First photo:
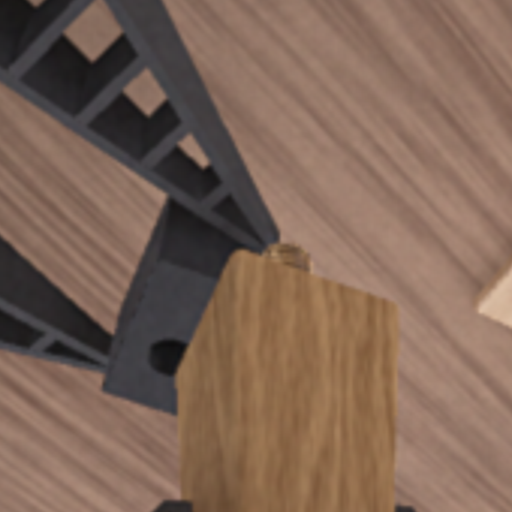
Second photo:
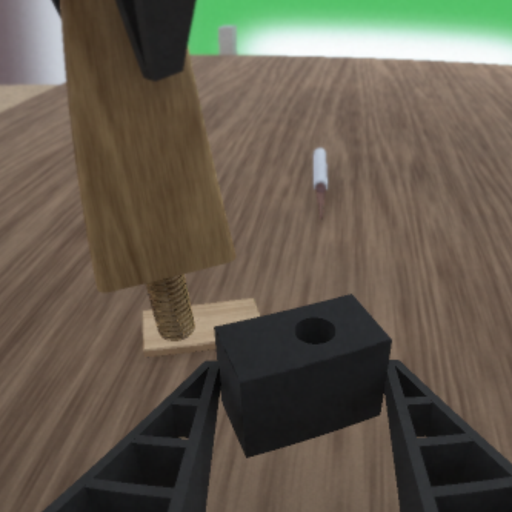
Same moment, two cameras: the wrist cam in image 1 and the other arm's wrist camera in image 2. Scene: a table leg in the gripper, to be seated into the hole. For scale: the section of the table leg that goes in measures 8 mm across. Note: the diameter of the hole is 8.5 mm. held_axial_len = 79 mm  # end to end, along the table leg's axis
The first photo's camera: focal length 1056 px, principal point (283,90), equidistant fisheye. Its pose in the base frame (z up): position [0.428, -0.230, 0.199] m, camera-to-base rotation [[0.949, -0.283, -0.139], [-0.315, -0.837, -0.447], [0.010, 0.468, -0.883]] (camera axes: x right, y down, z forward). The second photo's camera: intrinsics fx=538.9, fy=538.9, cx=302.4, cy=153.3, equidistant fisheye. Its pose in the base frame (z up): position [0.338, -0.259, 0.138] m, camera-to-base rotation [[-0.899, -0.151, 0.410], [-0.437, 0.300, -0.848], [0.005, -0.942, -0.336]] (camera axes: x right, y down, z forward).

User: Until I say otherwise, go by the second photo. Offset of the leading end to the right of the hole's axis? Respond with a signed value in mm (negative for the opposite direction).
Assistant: -28
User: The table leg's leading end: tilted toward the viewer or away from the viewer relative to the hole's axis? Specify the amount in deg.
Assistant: 2 deg away
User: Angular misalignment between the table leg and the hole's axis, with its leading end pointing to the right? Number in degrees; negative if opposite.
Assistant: +4
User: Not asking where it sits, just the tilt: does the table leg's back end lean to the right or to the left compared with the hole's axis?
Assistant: left
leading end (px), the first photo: (285,262)
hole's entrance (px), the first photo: (171,357)
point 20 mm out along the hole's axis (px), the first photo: (158,443)
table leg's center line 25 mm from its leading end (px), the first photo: (285,360)
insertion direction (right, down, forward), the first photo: [0.02, -0.45, 0.89]
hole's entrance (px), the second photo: (315,330)
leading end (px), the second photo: (176,329)
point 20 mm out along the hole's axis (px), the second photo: (318,247)
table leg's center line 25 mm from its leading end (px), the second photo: (153,225)
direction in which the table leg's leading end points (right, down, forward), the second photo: [0.05, 0.91, 0.40]
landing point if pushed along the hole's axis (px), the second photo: (177,330)
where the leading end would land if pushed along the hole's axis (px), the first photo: (285,260)
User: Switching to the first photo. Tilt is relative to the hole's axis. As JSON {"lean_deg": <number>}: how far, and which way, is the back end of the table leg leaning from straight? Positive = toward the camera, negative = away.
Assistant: {"lean_deg": 4}
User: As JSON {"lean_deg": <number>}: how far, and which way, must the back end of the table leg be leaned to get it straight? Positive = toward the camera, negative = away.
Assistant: {"lean_deg": -4}
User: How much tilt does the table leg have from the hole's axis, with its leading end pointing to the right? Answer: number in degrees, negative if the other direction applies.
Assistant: -1
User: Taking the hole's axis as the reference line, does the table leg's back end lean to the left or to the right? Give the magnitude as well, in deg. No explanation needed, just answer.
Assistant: 1 deg right
